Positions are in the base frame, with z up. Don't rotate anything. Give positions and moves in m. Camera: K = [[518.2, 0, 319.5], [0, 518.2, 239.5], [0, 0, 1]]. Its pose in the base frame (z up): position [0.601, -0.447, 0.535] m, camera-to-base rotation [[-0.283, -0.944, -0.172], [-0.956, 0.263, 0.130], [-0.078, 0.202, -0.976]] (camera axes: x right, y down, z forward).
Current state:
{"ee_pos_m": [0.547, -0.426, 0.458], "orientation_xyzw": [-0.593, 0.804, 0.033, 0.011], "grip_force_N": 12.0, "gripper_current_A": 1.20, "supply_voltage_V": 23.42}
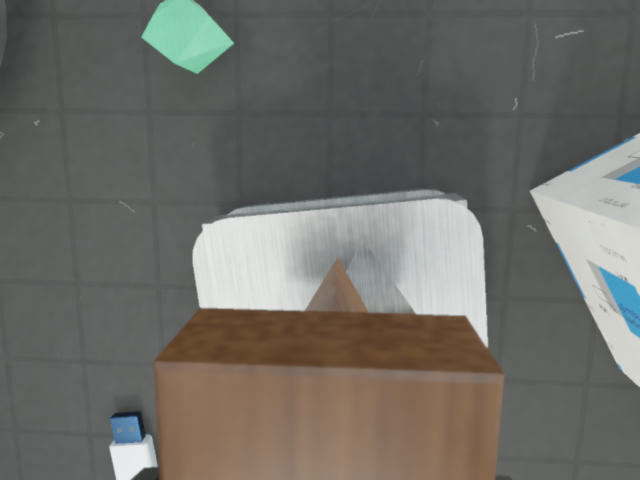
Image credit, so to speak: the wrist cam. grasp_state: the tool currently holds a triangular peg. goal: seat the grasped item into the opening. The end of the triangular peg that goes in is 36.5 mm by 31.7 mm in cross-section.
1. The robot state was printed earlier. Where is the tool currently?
[0.547, -0.426, 0.458]
